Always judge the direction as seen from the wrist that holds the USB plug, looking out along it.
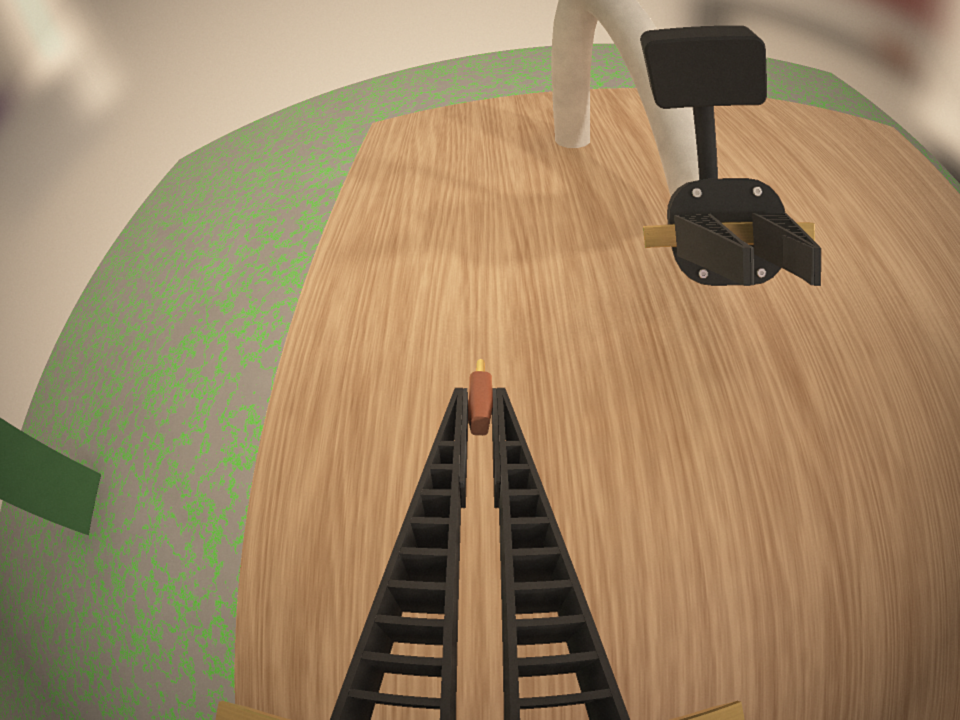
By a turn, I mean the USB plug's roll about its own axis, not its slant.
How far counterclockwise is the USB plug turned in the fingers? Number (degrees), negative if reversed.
-5
